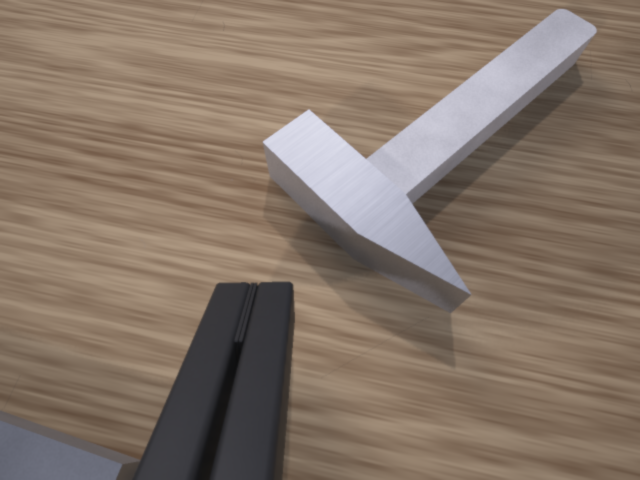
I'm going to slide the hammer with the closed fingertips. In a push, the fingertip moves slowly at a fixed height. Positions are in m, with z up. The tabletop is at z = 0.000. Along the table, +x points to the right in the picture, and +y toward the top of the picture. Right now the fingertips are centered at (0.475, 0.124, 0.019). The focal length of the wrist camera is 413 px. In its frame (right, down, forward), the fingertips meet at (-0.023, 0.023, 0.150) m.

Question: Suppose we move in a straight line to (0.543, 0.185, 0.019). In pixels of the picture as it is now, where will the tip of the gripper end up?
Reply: (425, 162)

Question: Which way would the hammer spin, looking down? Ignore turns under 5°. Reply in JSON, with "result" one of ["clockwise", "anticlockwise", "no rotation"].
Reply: {"result": "anticlockwise"}
